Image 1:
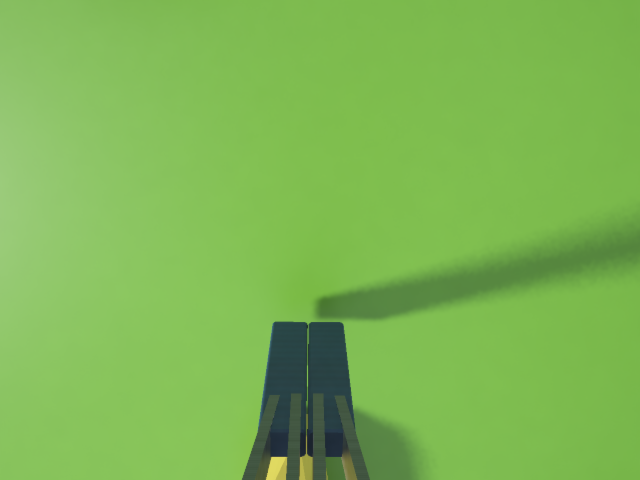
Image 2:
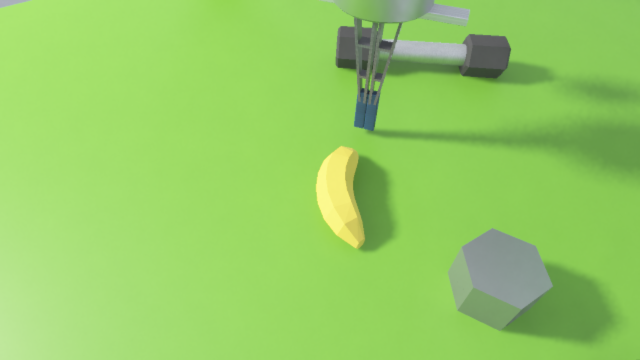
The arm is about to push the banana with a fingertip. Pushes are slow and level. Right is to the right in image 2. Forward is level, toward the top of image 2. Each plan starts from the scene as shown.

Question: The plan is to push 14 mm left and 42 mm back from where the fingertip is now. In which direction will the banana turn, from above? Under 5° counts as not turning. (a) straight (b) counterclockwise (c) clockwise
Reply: a

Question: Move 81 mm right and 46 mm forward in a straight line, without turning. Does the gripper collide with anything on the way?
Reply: No

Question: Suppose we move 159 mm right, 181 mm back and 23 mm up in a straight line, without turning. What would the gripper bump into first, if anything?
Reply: Nothing

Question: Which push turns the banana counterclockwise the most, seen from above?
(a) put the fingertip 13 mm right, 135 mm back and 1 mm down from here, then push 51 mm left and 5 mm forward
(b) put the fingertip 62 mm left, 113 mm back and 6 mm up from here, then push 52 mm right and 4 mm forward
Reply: (b)
